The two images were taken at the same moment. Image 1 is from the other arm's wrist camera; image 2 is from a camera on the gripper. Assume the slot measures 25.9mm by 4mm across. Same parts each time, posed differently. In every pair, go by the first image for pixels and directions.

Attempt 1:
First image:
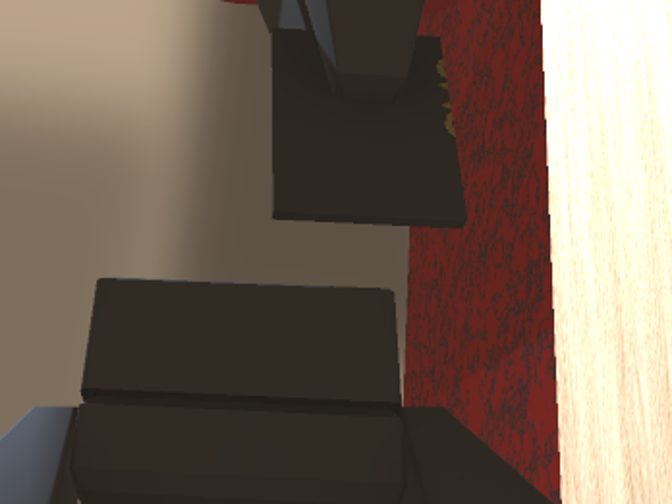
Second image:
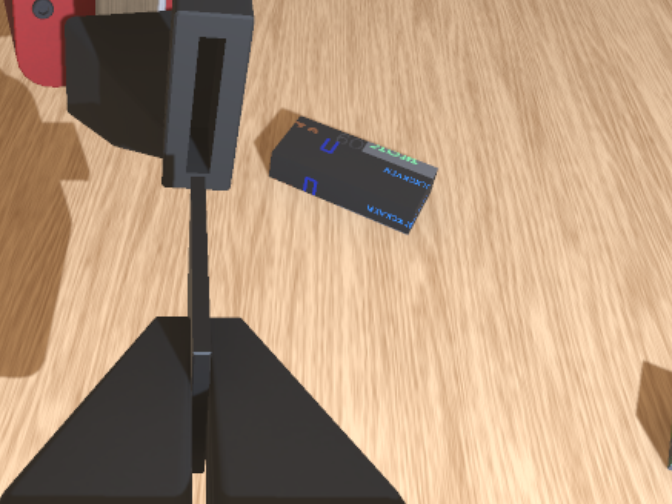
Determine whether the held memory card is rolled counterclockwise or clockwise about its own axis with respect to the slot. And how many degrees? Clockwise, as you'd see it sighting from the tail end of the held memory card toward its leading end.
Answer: counterclockwise, 3 degrees

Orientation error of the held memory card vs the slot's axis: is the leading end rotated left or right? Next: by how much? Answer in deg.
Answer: right, 1 degree

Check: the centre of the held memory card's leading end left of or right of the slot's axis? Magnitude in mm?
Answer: right, 15 mm

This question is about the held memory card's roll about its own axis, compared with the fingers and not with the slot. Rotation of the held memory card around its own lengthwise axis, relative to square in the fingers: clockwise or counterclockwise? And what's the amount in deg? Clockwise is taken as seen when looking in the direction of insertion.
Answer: 0 degrees

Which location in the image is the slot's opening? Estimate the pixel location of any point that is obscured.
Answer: [244, 306]

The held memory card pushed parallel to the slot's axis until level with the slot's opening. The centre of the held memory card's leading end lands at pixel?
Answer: [373, 311]

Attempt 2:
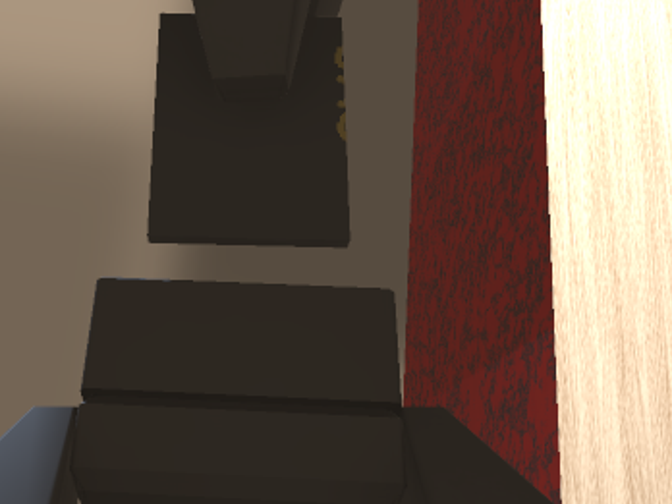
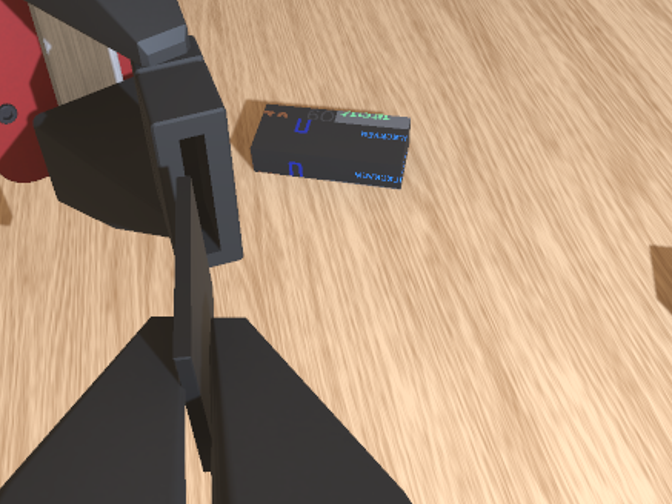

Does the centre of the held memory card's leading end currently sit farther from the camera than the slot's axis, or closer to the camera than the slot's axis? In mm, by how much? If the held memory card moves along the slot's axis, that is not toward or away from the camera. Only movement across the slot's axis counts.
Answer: closer, 3 mm

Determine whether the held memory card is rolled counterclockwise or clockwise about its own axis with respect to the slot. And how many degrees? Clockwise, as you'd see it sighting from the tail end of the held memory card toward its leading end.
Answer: counterclockwise, 2 degrees

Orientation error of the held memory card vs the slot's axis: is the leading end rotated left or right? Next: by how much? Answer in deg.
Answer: right, 2 degrees

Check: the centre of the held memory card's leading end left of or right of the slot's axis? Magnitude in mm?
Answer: 0 mm

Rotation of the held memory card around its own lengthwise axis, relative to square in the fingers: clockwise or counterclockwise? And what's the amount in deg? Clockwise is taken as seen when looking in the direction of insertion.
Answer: counterclockwise, 10 degrees

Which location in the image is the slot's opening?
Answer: [244, 306]

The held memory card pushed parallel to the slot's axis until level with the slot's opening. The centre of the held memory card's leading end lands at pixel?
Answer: [246, 295]
